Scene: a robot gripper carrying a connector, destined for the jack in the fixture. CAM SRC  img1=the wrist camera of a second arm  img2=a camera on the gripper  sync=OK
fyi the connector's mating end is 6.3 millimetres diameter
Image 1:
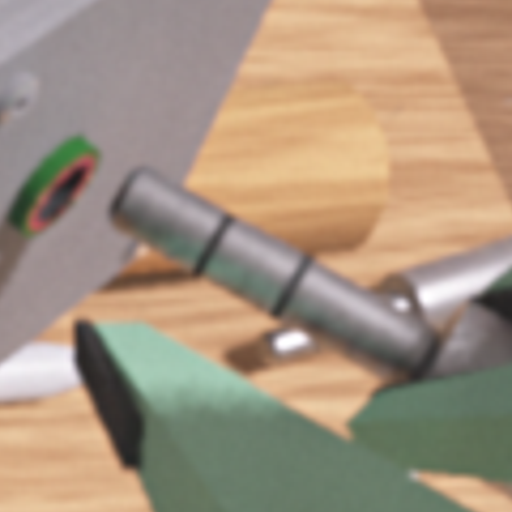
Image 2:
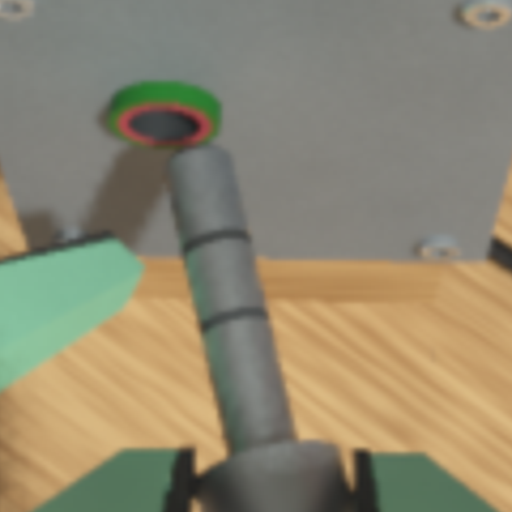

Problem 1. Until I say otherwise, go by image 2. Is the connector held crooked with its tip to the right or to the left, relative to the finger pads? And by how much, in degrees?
Left, 14 degrees
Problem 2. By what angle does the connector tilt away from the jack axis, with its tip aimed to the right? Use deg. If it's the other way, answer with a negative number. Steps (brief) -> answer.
Tip at (195,154)
30 mm back along its center line: (267,467)
If it were straight, that would be at (183,474)
The difference has a component of 83.8 px to the right
At about 11.75 px/mm, that's 83.8 / 11.75 = 7.1 mm
Its tail end leans asin(7.1 / 30) = 14° that way, so its tip points to the left
Answer: -14
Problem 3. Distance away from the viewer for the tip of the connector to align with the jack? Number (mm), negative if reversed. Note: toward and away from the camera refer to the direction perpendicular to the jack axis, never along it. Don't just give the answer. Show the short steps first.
Image 2: tip at (195,154), jack at (164,125)
Image 1: tip at (120,191), jack at (62,193)
Let g be the gap along the axis, d the offset away from image 2's camera, and s the offset to the right in image 2
s ≈ 2.9 mm
In image 2 it looks 2.5 mm out along the axis: 0.9 g + 0.44 d = 2.5
In image 1 it looks -3.5 mm across the axis (down is positive): 0.68 d - 0.74 s = -3.5
Solving: g = 3.8 mm, d = -2.0 mm
Answer: 2.0
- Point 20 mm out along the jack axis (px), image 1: (233,338)
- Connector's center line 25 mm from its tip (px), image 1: (374,334)
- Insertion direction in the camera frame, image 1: [-0.69, -0.63, 0.36]
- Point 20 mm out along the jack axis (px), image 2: (156,329)
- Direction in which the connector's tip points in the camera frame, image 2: [-0.22, -0.92, 0.32]
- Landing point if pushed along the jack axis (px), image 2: (196,116)
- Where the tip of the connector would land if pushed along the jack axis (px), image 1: (88,165)
